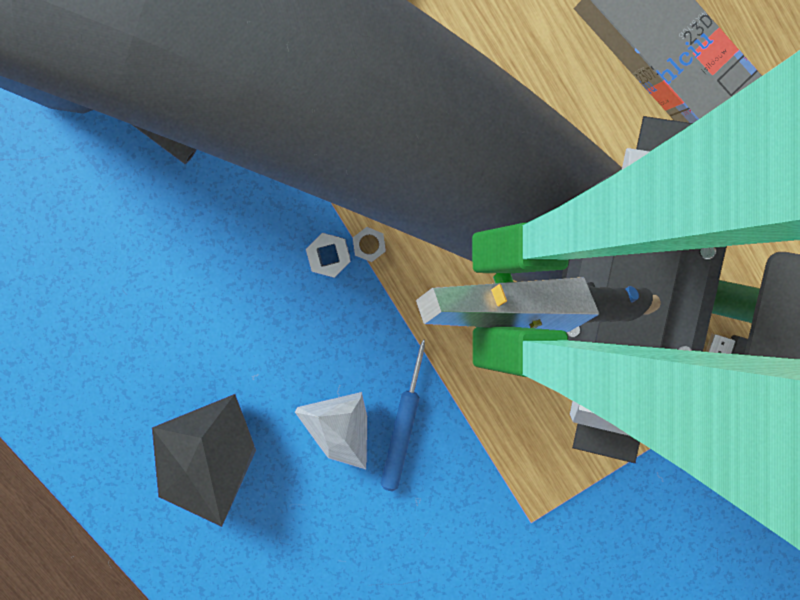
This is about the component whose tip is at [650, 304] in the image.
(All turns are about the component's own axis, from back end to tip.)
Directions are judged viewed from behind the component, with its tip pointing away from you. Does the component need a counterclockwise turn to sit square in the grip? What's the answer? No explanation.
no
